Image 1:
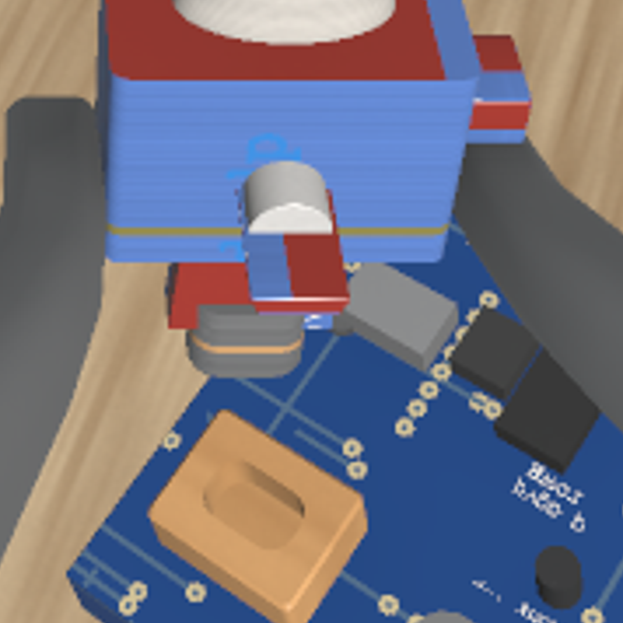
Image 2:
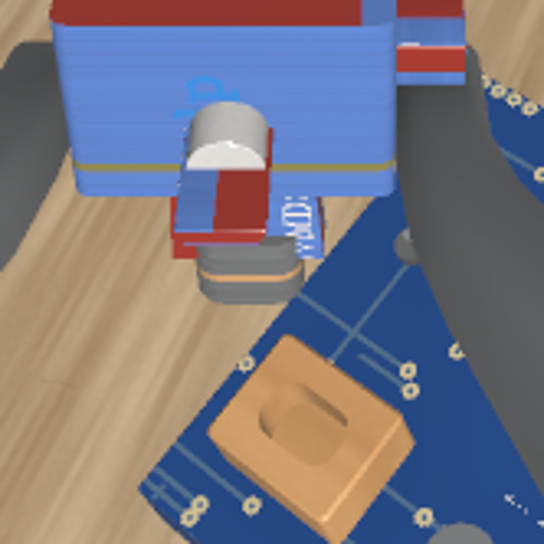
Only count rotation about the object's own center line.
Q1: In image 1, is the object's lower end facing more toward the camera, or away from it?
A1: Away
